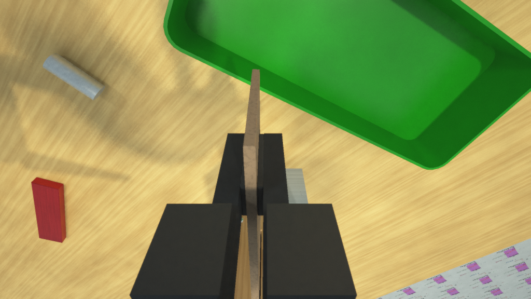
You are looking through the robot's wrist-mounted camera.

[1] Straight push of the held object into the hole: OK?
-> Yes. It's lined up and straight, so push it straight in.
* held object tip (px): (257, 251)
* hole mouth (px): (257, 272)
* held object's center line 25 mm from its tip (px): (256, 221)
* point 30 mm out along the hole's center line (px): (256, 241)
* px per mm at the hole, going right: 1.7
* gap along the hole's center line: 21 mm
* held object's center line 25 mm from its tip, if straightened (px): (256, 221)
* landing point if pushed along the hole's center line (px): (257, 272)
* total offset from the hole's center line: 0 mm
